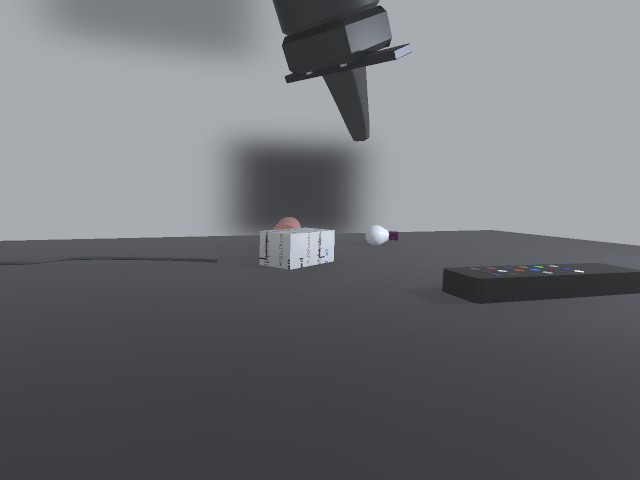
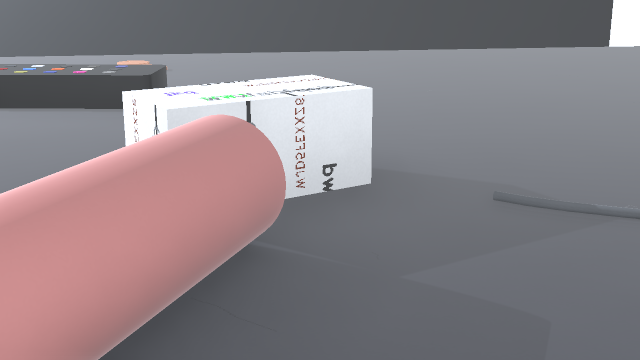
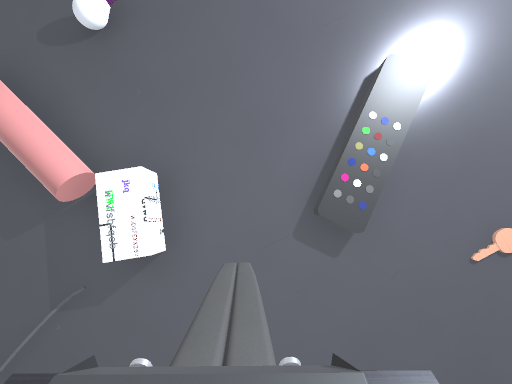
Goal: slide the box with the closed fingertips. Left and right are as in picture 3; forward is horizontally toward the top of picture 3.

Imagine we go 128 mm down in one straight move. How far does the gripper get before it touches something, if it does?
About 116 mm
